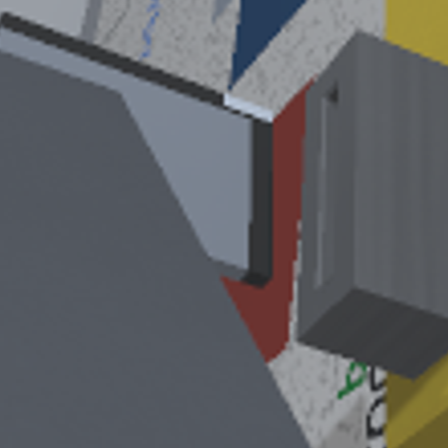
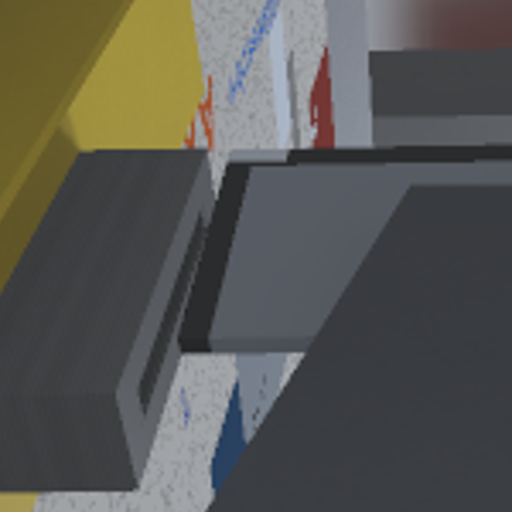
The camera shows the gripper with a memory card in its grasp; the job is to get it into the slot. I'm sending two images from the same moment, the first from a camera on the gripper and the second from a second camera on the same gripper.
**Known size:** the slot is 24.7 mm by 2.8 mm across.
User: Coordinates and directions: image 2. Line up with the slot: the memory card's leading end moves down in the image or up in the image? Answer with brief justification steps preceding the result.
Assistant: Leading end at [207, 242], slot at [177, 298]
Gap along the axis ≈ 3.6 mm
Pushed straight in, it lands at [168, 243]
Its miss has a component of 55.4 px up in the image
Scale that way ≈ 10.77 px/mm
Offset = 55.4 / 10.77 = 5.1 mm
Answer: down

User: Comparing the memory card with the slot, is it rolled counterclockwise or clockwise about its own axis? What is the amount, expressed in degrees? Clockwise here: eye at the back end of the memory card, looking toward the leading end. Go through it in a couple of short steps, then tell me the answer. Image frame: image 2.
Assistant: Across its leading end, its midline runs from [178, 347] to [230, 157]
Matched to the slot, that would run from [175, 337] to [232, 166]
So it's rolled about 6° counterclockwise
Answer: 6 deg counterclockwise

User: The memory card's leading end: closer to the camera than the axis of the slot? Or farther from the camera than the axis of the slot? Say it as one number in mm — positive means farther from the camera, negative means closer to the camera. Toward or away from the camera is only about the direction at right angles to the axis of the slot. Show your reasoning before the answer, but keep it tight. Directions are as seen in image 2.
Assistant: Image 2: leading end at [207, 242], slot at [177, 298]
Image 1: leading end at [268, 196], slot at [327, 179]
Let g be the gap along the axis, d the offset away from image 2's camera, and s the offset downward in image 2
s ≈ -5.1 mm
In image 2 it looks 2.4 mm out along the axis: 0.96 g + 0.27 d + 0.01 s = 2.4
In image 1 it looks 3.9 mm across the axis (down is positive): -1.0 d = 3.9
Solving: g = 3.6 mm, d = -3.9 mm
Answer: -3.9
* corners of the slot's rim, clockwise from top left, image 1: [336, 82], [331, 270], [317, 284], [324, 97]
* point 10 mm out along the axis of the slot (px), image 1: [241, 148]
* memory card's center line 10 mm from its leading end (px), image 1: [183, 166]
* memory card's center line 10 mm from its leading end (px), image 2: [312, 240]
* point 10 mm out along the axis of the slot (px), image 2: [280, 296]
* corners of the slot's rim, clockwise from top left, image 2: [203, 205], [207, 226], [144, 412], [139, 389]
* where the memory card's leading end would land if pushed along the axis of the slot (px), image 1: [298, 206]
